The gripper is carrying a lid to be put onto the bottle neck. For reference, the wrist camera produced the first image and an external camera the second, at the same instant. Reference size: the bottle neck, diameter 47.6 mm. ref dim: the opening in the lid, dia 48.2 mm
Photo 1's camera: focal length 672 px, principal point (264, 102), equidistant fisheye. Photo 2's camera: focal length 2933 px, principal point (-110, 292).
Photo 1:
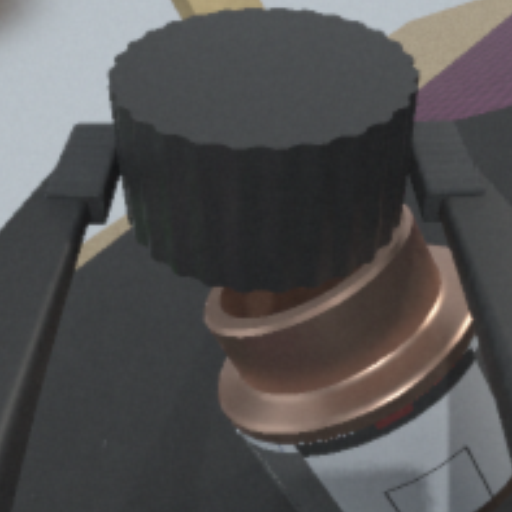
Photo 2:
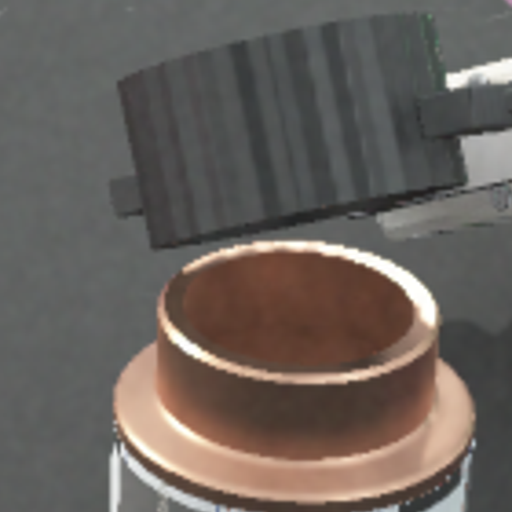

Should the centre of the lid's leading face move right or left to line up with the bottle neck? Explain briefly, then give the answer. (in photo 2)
Leading end at (308, 217), bottle neck at (298, 306)
Gap along the axis ≈ 16.3 mm
Pushed straight on, it lands at (304, 301)
Its miss has a component of 5.1 px right
Scale that way ≈ 5.95 px/mm
Offset = 5.1 / 5.95 = 0.9 mm
Answer: Left
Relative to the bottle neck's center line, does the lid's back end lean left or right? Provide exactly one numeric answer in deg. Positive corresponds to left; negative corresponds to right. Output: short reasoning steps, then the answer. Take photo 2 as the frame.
Leading end at (308, 217)
20 mm back along its center line: (284, 100)
If it were straight, that would be at (315, 109)
The difference has a component of 31.4 px left
At about 6.09 px/mm, that's 31.4 / 6.09 = 5.2 mm
Its back end leans asin(5.2 / 20) = 15° that way, so its leading end points right
Answer: 15
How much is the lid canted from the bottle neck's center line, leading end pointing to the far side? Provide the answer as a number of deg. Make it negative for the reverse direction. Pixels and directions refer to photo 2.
-30
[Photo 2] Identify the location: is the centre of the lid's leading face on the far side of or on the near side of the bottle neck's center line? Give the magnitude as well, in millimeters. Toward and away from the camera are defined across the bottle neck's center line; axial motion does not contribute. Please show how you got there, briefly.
Photo 2: leading end at (308, 217), bottle neck at (298, 306)
Photo 1: leading end at (264, 195), bottle neck at (302, 258)
Let g be the gap along the axis, d the offset away from photo 2's camera, and s the offset to the right in photo 2
s ≈ 0.9 mm
In photo 2 it looks 14.9 mm out along the axis: 0.87 g + 0.49 d = 14.9
In photo 1 it looks 14.5 mm out along the axis: 0.93 g - 0.36 d - 0.11 s = 14.5
Solving: g = 16.3 mm, d = 1.5 mm
Answer: 1.5 mm to the far side
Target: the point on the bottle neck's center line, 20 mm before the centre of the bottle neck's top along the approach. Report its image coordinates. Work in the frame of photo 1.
(256, 176)
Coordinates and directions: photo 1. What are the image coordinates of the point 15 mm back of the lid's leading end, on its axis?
(264, 130)
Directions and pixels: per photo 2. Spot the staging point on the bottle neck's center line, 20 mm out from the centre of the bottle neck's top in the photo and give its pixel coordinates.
(304, 201)
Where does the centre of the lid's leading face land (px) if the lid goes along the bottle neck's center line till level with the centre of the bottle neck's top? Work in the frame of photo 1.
(302, 262)
